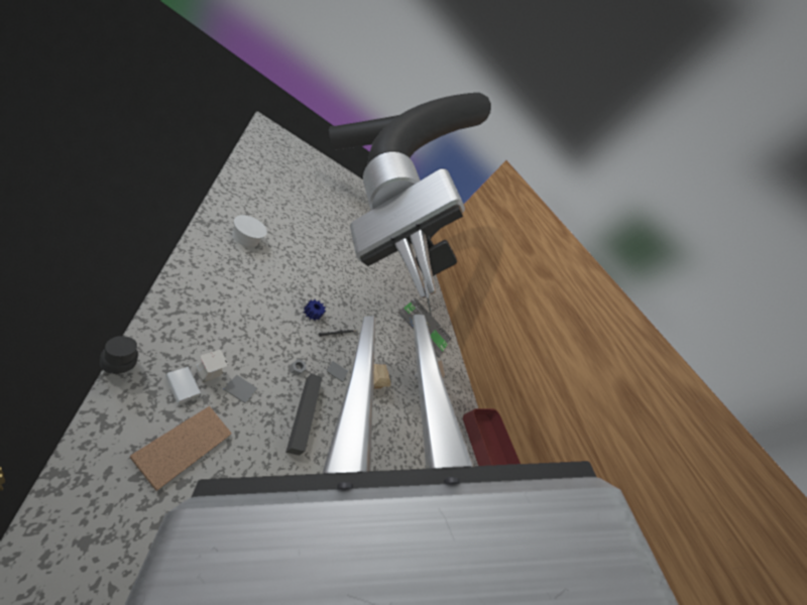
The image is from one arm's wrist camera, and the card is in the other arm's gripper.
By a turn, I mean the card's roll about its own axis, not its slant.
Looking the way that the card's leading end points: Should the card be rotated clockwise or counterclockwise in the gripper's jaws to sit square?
clockwise
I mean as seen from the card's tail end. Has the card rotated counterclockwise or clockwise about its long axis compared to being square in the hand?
counterclockwise
